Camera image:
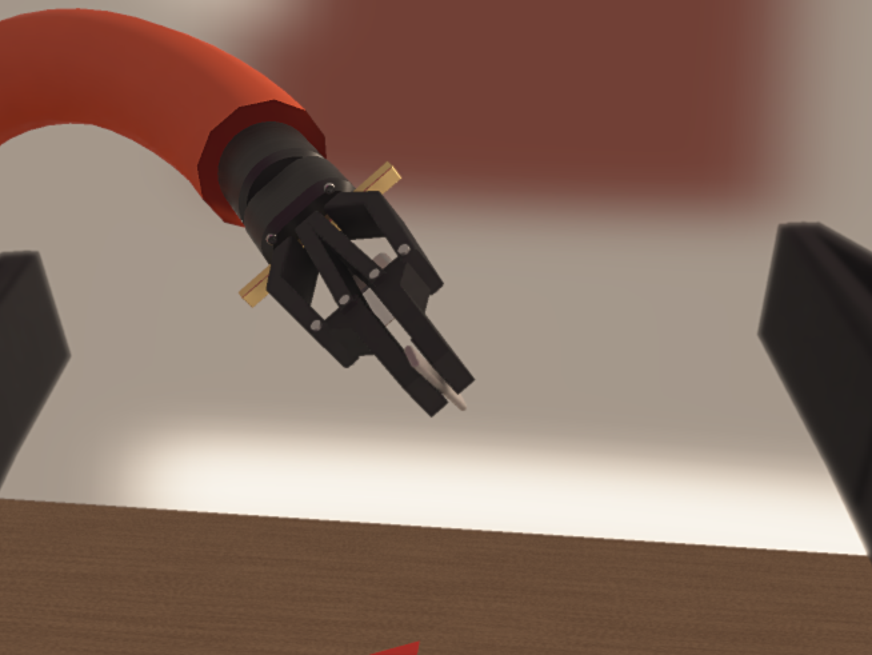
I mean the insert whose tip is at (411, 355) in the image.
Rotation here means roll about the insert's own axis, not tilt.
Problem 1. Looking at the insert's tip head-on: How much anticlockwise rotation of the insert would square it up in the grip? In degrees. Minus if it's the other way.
12
